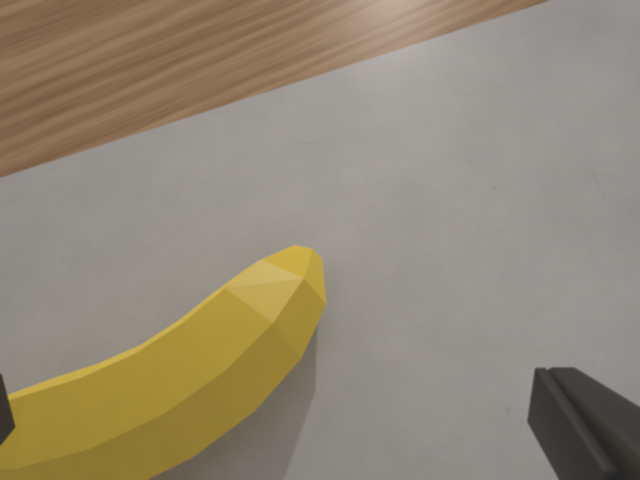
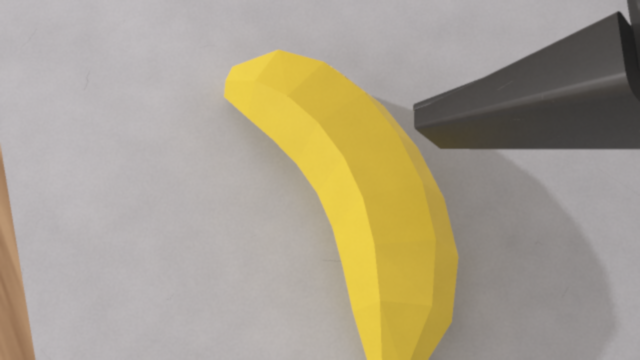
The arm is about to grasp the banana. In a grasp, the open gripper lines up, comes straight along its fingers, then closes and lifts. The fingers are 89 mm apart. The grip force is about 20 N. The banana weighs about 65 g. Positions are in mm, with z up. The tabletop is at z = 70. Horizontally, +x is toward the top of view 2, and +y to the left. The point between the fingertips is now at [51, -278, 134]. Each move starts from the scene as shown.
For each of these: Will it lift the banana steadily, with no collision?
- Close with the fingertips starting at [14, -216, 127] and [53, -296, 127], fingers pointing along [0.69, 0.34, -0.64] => No
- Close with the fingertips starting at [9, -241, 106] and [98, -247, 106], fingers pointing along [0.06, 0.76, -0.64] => No
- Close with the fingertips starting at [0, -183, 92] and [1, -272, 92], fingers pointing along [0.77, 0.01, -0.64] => No
